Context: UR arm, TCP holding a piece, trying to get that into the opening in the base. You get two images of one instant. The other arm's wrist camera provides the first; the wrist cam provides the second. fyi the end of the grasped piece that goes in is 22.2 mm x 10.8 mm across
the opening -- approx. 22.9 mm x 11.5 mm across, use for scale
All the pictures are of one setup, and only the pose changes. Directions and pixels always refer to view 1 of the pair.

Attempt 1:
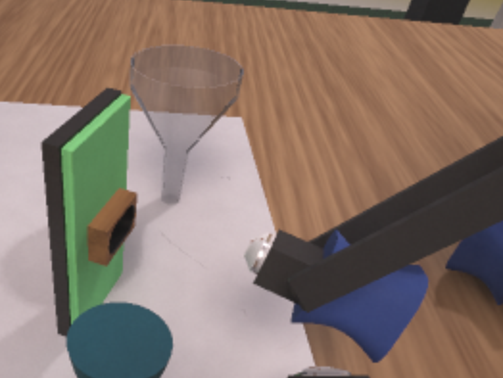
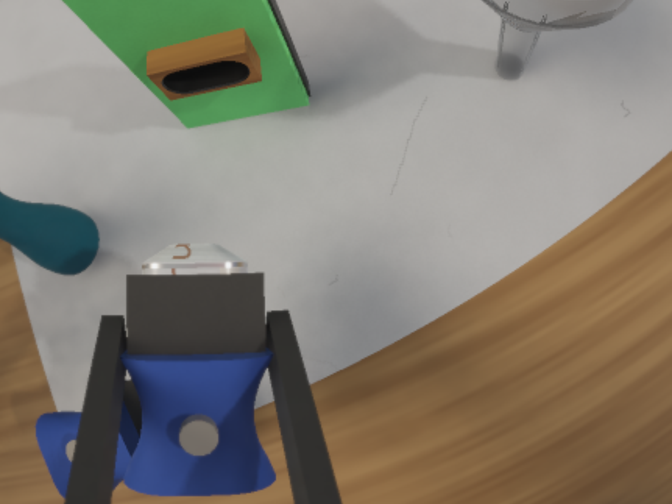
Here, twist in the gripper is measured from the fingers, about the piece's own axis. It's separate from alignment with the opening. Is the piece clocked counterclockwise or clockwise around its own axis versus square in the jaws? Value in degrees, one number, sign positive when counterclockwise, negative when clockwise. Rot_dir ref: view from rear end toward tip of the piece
0

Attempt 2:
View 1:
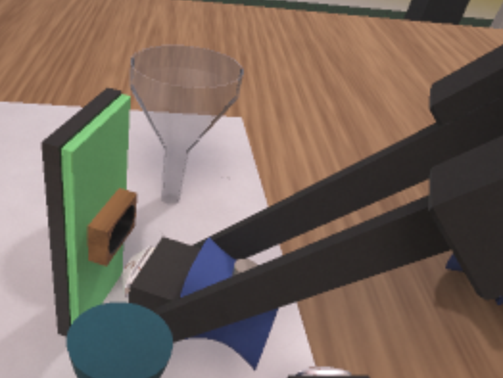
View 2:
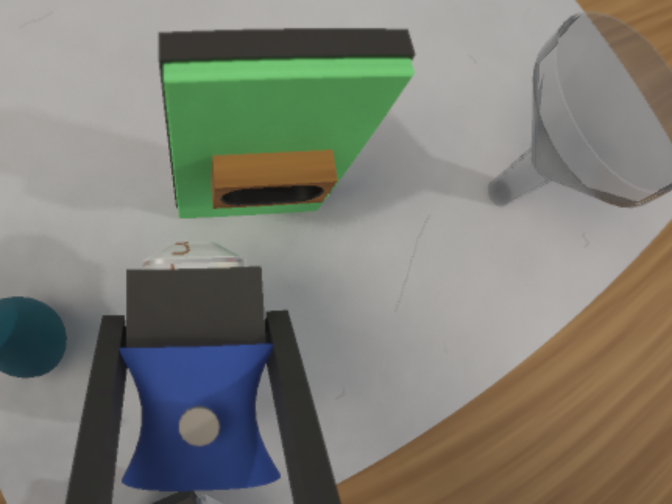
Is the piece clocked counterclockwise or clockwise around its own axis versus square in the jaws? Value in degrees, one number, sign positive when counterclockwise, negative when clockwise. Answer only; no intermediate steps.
0

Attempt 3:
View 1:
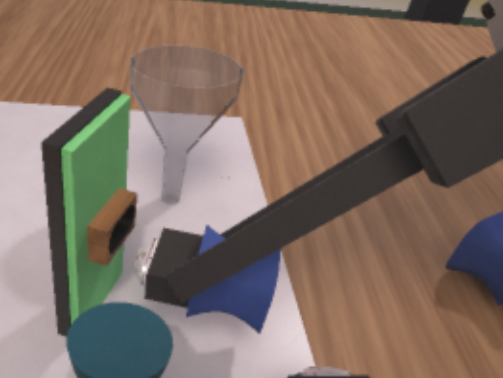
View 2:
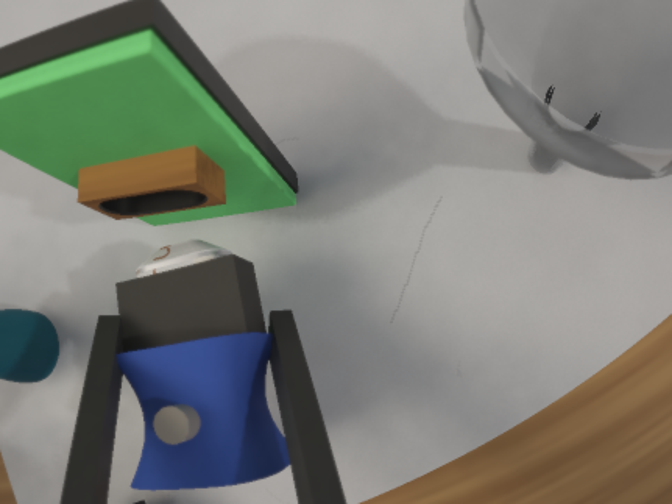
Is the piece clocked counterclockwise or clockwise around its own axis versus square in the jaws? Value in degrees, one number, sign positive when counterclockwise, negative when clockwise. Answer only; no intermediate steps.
25
